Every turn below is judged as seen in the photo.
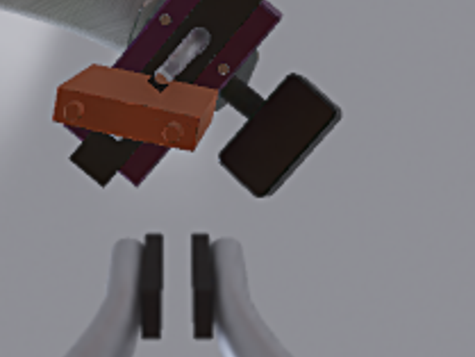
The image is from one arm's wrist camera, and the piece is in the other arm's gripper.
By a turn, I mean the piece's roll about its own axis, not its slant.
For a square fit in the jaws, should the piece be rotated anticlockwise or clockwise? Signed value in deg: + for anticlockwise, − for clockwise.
-29
